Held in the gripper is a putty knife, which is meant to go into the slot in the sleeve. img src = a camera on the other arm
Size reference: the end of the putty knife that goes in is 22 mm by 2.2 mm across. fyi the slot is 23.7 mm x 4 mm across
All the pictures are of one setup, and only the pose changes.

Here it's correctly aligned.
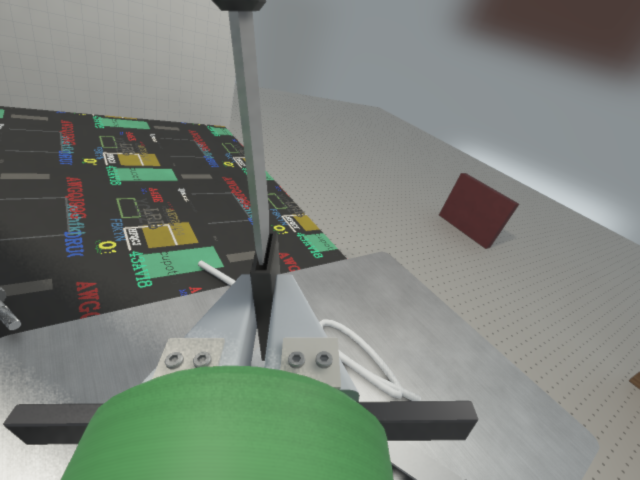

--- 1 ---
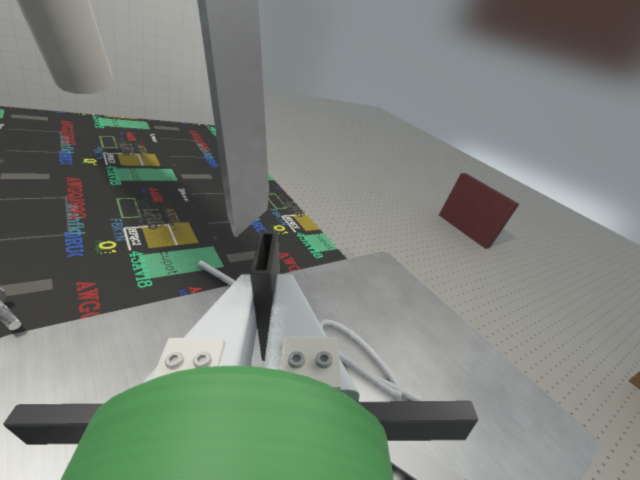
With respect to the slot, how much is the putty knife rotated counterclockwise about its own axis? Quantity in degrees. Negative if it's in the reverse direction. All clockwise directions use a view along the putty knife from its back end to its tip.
-23.2
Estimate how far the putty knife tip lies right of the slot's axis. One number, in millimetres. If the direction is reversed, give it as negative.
-4
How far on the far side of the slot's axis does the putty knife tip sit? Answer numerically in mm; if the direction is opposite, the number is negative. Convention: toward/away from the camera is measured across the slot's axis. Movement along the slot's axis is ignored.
-3
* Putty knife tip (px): (251, 221)
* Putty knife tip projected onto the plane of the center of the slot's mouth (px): (255, 255)

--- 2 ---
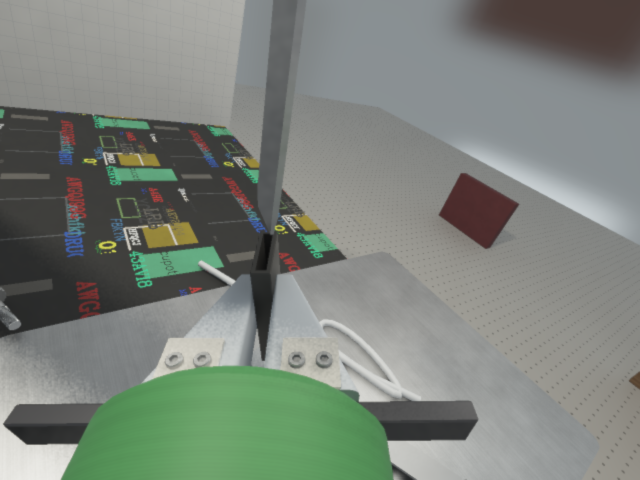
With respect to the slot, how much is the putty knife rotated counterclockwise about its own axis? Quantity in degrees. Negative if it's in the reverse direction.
+20.7
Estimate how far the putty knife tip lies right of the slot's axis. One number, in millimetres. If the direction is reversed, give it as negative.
+1
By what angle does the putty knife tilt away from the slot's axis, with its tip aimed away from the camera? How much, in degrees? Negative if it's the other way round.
+2.3
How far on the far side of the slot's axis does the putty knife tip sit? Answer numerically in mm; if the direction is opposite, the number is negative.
+8
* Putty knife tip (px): (265, 219)
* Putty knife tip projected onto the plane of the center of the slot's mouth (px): (266, 238)

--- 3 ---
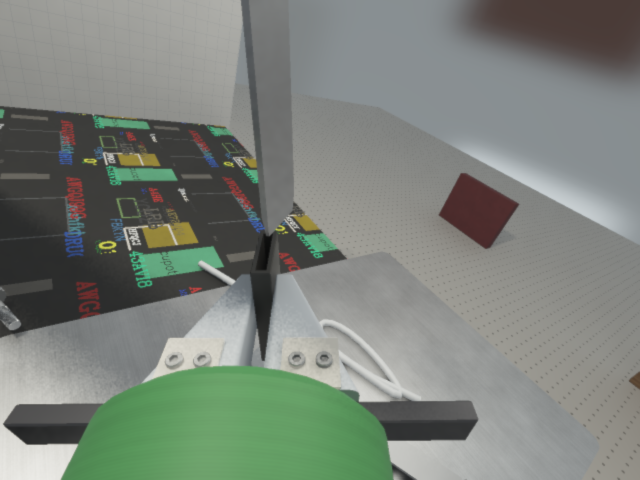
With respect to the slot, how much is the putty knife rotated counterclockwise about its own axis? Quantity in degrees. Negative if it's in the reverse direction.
-21.8
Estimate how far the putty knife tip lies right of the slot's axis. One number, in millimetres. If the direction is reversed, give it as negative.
+7
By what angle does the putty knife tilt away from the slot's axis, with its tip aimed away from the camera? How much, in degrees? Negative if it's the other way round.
0.0
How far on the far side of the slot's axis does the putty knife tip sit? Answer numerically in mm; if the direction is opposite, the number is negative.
+5
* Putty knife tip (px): (280, 222)
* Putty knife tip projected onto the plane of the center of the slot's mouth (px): (281, 241)

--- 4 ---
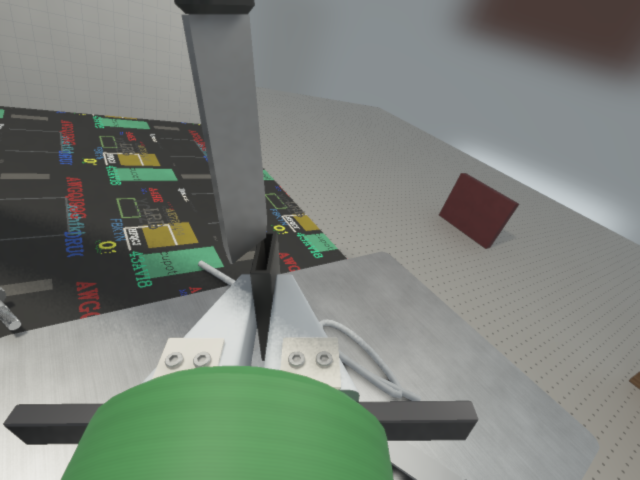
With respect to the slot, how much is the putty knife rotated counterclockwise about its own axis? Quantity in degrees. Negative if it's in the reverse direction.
-30.2
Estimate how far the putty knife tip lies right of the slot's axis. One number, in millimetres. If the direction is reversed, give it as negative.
-6
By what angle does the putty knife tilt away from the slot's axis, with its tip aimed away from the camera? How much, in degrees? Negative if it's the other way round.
0.0
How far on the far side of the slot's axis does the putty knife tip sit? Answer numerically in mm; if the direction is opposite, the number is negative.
+2
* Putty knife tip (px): (248, 249)
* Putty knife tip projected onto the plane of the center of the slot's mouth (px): (248, 249)

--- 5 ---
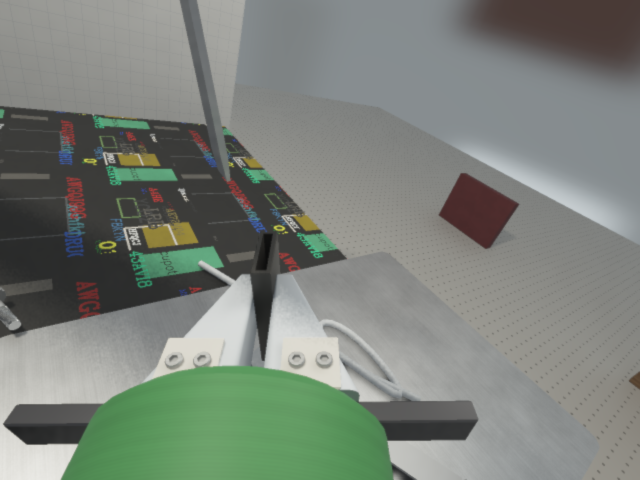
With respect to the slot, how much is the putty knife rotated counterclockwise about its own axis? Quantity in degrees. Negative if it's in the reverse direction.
+23.3
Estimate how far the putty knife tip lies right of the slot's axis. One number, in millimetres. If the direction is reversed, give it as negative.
-11
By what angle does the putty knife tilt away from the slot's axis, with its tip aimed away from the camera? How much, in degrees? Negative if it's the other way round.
-10.1
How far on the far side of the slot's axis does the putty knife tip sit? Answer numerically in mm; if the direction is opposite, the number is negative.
+12
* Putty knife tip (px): (223, 175)
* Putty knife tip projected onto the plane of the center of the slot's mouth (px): (233, 236)

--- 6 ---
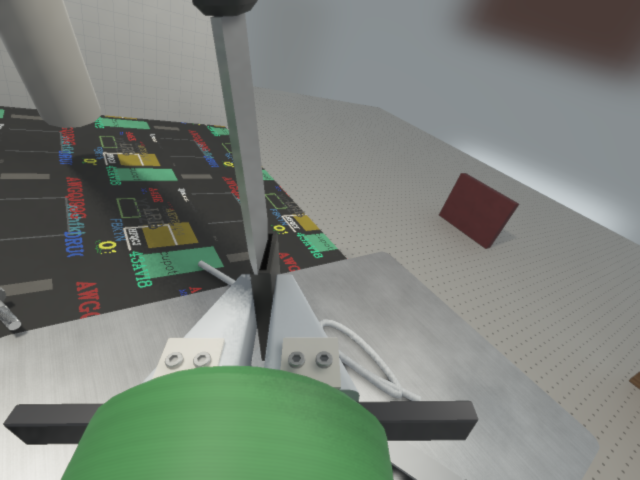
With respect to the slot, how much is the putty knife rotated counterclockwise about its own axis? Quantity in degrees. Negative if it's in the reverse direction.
-3.6
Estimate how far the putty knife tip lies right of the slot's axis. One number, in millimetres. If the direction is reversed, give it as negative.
-1
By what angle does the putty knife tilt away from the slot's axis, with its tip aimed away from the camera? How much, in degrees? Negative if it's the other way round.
+3.4
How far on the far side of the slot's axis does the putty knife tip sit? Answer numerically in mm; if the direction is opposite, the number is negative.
-4
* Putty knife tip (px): (261, 255)
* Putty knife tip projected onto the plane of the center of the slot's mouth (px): (261, 257)

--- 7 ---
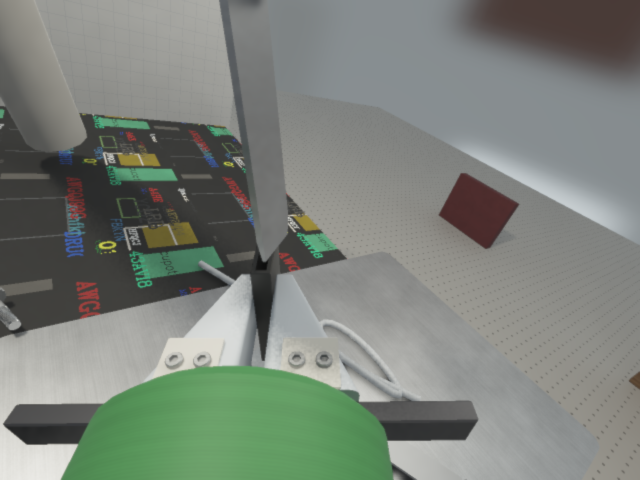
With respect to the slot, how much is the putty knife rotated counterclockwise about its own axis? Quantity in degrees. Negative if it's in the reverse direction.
-18.1
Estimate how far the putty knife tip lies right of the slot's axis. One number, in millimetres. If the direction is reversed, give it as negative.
+4
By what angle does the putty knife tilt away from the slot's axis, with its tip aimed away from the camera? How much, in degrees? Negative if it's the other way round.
-5.3
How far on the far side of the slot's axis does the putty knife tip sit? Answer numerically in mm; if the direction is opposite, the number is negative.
-4
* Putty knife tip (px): (275, 246)
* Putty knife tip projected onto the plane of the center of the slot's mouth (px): (276, 256)
